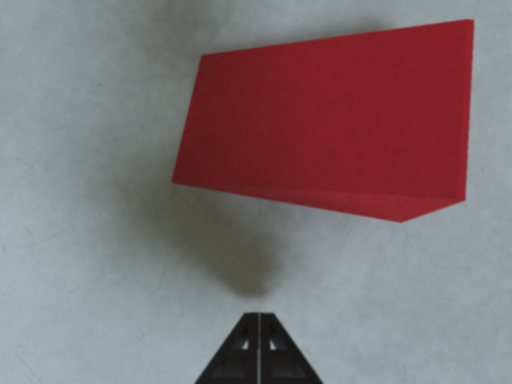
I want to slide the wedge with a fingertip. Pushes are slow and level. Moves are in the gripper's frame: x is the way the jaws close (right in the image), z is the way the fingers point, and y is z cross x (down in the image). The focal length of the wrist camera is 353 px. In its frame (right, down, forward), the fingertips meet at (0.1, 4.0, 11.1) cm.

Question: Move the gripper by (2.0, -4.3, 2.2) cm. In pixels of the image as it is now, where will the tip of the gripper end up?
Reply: (318, 173)

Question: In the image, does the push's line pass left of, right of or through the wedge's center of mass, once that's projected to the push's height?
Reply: Through it

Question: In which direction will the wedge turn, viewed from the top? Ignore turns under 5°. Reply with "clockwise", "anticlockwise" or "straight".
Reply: straight
